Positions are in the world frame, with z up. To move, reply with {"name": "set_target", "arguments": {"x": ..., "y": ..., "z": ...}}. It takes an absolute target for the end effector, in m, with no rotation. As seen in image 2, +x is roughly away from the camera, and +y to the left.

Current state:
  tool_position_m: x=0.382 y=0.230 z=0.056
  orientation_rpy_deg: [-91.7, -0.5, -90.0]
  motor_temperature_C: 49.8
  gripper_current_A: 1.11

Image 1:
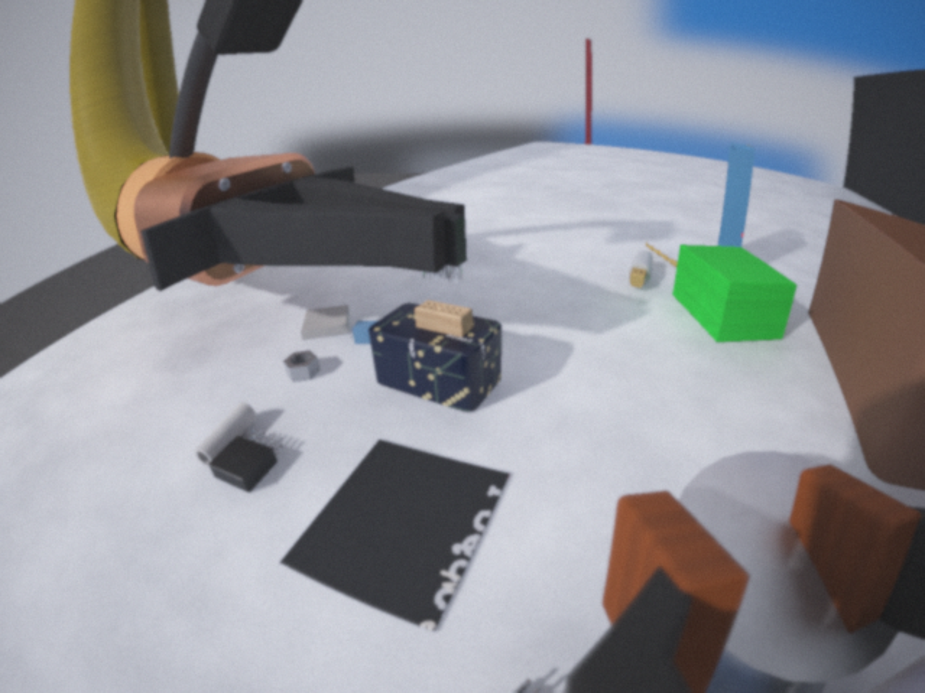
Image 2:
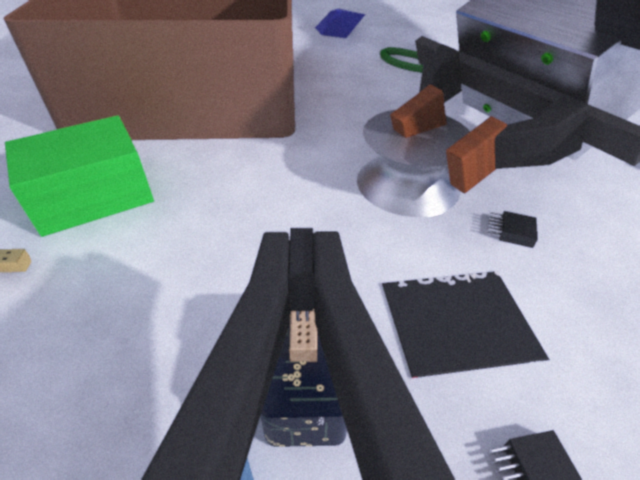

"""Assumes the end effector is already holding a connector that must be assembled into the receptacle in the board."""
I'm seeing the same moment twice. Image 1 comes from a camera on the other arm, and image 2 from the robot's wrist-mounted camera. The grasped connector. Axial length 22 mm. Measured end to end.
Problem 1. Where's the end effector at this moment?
x=0.382 y=0.230 z=0.056
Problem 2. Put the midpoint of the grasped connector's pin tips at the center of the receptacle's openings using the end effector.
{"name": "set_target", "arguments": {"x": 0.382, "y": 0.230, "z": 0.045}}
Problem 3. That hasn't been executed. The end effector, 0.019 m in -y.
{"name": "set_target", "arguments": {"x": 0.382, "y": 0.211, "z": 0.056}}
